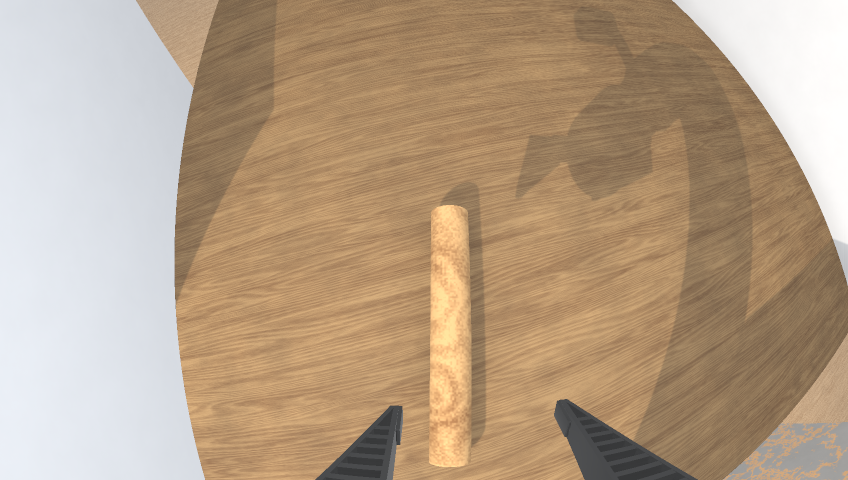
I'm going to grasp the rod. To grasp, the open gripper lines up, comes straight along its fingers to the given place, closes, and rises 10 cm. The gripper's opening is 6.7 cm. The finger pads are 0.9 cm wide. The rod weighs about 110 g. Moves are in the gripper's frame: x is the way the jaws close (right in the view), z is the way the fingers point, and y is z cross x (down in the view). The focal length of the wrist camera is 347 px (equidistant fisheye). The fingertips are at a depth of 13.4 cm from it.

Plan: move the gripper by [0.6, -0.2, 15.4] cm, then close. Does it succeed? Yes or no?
Yes
